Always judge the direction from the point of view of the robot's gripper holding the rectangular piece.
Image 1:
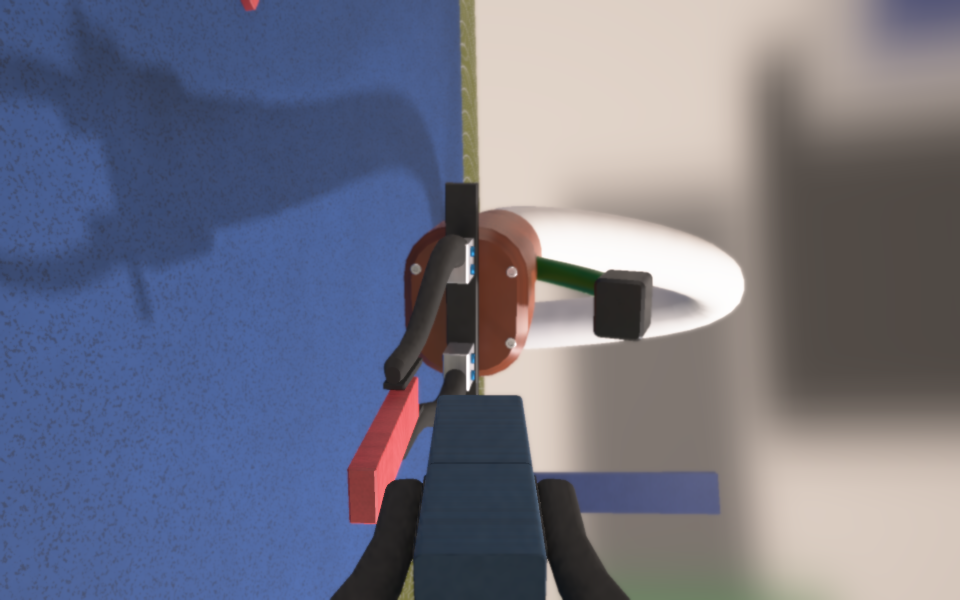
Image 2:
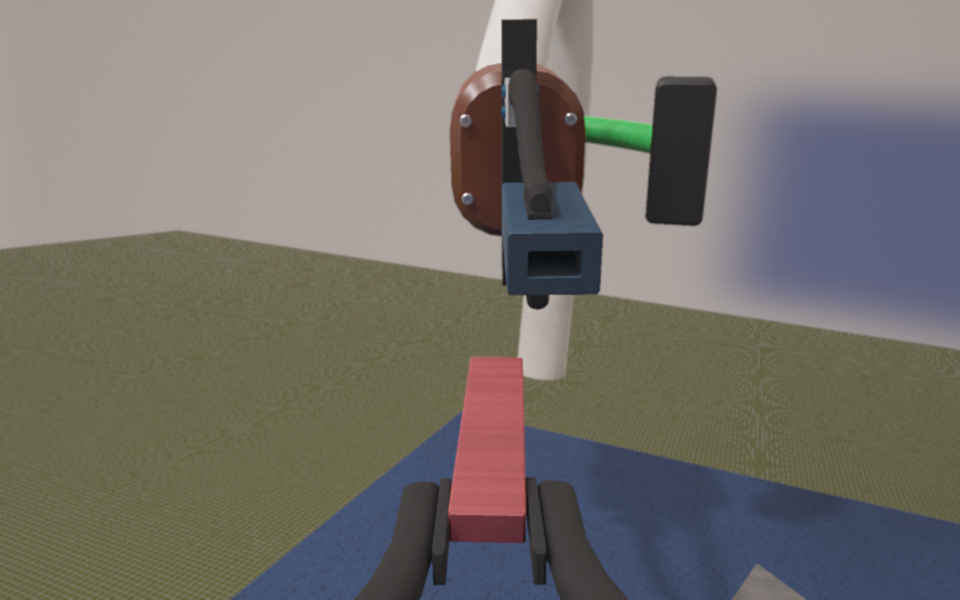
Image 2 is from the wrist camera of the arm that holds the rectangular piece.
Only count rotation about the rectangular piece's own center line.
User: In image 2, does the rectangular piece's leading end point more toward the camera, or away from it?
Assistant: Away
